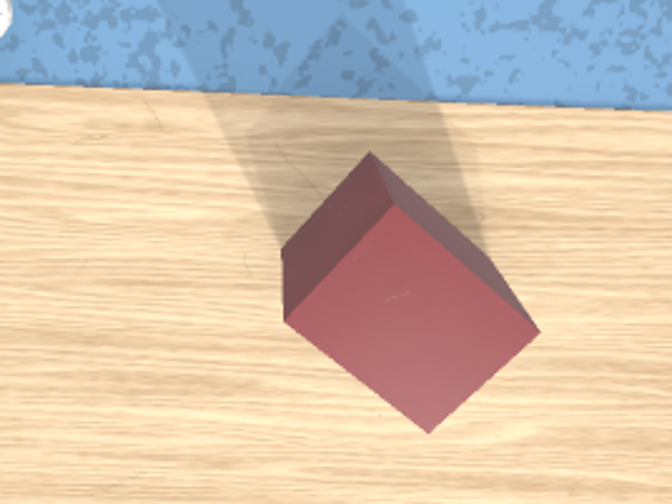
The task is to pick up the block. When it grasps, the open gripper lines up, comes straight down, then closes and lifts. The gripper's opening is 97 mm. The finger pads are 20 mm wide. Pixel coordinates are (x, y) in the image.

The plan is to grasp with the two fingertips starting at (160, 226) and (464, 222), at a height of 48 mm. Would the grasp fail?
Yes
